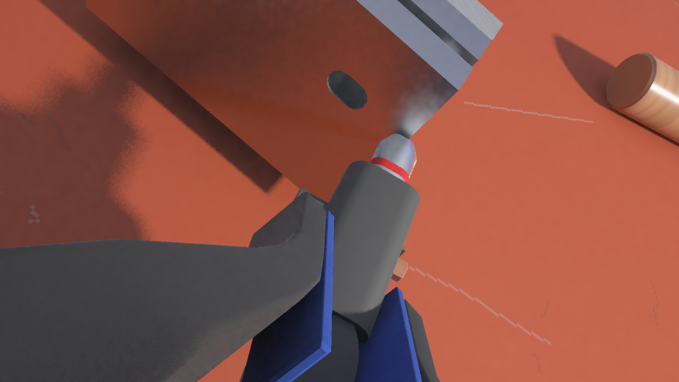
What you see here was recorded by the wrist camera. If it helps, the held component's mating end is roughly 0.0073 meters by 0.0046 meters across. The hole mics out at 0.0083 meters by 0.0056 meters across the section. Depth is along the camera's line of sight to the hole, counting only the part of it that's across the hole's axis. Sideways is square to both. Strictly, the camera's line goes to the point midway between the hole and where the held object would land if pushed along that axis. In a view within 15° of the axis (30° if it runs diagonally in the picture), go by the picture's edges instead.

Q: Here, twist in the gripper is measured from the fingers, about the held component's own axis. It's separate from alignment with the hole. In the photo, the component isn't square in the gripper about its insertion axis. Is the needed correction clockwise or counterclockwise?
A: Clockwise
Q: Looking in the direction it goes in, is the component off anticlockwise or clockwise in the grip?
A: anticlockwise
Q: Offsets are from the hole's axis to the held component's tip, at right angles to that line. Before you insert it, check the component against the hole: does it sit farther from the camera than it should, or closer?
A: Farther
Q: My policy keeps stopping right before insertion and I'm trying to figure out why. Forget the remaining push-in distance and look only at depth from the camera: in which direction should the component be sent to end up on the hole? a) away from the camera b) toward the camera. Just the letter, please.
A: b
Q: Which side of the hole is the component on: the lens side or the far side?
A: the far side
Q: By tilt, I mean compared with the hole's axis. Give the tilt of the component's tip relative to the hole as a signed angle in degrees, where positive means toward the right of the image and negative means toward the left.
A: -9°
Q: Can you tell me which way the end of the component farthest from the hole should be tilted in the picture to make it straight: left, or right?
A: Left
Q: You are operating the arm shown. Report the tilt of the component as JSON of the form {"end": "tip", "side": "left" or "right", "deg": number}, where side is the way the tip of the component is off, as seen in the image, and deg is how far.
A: {"end": "tip", "side": "left", "deg": 9}
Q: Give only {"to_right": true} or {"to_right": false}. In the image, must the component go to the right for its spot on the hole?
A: {"to_right": false}
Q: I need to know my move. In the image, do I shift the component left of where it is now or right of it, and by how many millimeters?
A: Left of it, 13.3 mm
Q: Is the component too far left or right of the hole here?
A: right
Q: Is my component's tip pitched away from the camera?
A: No.
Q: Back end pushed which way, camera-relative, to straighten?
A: Toward the camera.
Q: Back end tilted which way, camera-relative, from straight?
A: Away from the camera.
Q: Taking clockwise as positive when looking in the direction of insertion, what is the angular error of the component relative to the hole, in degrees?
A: -6°
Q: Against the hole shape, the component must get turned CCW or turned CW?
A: CW
